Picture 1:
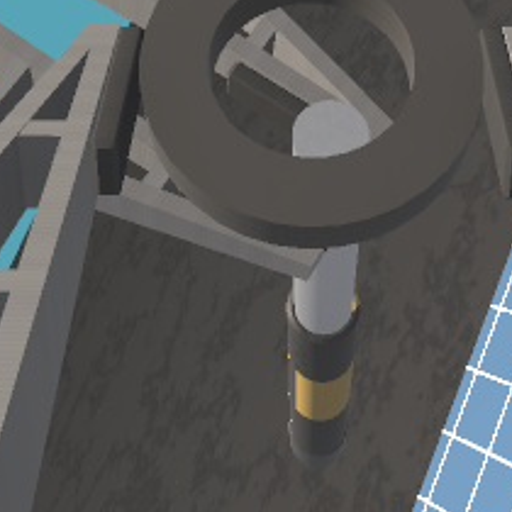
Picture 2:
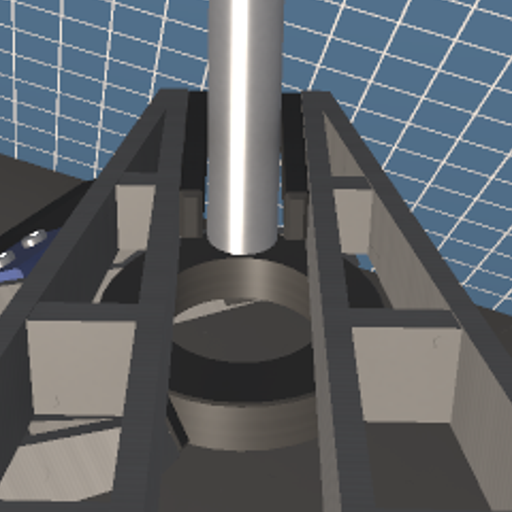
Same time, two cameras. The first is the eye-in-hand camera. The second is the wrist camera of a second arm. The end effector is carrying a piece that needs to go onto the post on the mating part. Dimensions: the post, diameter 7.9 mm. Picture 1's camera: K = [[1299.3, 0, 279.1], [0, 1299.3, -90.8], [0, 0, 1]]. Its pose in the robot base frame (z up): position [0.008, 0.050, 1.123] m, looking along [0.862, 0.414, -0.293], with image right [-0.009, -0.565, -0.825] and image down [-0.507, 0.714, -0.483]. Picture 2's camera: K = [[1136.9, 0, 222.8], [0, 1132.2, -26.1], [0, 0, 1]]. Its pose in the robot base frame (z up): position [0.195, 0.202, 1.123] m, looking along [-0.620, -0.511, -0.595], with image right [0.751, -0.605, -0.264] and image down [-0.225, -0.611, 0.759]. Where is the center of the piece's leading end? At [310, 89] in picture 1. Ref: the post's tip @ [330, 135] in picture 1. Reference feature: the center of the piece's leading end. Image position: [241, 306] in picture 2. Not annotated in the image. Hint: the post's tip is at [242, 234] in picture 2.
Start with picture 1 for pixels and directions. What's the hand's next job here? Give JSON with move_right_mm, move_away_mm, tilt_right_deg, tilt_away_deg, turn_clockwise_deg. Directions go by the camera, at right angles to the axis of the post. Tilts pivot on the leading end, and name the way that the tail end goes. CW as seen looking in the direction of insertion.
{"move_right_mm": 2.1, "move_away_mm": -1.3, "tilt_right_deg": 0, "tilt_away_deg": 0, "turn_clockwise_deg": 0}
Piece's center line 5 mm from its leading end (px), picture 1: [311, 64]
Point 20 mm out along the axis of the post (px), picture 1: [334, 40]
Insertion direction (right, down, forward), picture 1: [0.01, 0.57, 0.82]
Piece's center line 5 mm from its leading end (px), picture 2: [241, 343]
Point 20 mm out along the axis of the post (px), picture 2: [239, 381]
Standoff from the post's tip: 7.7 mm
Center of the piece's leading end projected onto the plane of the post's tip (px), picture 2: [242, 247]
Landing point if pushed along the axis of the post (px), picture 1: [310, 123]
